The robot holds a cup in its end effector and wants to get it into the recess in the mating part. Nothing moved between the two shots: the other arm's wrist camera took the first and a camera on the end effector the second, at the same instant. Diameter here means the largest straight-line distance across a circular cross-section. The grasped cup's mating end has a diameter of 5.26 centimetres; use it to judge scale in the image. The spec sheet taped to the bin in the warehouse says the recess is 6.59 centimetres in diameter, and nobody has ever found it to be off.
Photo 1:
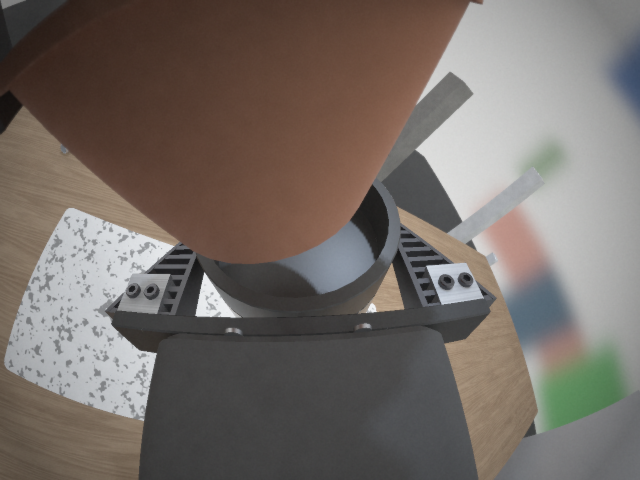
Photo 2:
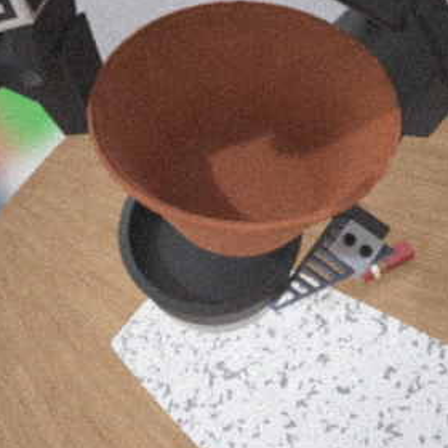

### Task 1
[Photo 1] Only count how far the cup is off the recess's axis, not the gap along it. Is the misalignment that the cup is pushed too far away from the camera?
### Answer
No

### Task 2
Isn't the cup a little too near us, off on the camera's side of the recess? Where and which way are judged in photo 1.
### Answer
Yes

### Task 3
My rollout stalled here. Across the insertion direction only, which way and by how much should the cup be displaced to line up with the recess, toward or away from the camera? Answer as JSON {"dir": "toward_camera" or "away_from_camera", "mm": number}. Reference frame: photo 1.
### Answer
{"dir": "away_from_camera", "mm": 9.1}

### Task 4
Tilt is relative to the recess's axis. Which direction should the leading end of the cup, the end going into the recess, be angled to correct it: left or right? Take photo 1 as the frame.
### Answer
left

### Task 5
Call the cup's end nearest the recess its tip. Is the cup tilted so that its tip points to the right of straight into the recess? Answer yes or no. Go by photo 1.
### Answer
yes

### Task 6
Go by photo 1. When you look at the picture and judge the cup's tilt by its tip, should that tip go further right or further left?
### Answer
The tip should go further left.

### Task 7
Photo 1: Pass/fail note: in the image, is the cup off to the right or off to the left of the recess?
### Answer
Off to the left

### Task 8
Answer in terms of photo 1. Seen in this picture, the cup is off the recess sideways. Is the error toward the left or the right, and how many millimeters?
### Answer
Toward the left, 8.9 mm

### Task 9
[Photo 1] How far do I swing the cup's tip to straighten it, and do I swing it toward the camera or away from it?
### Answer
1.8°, toward the camera

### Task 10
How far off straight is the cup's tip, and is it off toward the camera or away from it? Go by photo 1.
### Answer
1.8°, away from the camera

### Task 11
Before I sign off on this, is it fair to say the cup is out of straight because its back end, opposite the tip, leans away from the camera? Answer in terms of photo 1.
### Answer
No
